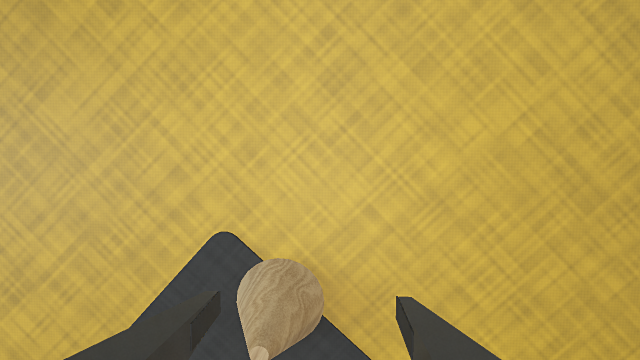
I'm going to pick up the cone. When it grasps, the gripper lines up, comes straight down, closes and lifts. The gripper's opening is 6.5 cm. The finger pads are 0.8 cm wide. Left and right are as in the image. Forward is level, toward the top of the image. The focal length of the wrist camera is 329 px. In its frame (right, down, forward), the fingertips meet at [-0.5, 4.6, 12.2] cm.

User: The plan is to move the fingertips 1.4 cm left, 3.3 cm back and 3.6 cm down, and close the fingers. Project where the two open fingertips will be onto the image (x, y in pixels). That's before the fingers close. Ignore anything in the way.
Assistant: [219, 333] and [351, 338]

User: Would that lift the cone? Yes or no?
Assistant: Yes

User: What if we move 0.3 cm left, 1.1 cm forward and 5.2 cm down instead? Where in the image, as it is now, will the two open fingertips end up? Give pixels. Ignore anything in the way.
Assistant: [248, 239] and [371, 242]

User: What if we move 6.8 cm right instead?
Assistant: [404, 305] and [589, 311]

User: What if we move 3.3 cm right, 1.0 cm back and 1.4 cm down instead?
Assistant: [312, 312] and [471, 317]

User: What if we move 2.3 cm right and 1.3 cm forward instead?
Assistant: [282, 268] and [461, 272]
